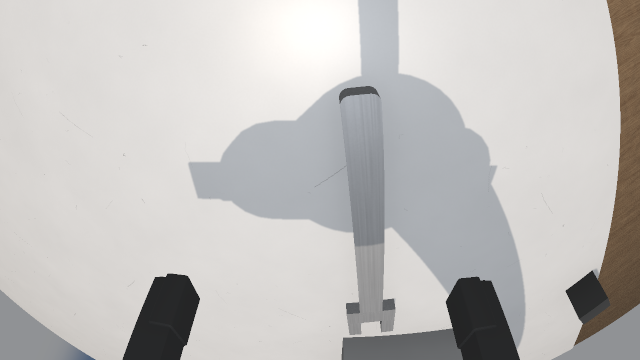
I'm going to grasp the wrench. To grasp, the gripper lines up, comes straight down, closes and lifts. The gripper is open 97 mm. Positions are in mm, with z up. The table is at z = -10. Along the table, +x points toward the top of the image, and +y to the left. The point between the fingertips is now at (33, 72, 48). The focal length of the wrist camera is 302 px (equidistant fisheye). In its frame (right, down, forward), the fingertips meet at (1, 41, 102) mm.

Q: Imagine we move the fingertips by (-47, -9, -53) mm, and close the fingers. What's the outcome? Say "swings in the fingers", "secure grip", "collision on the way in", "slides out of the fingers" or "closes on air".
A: secure grip
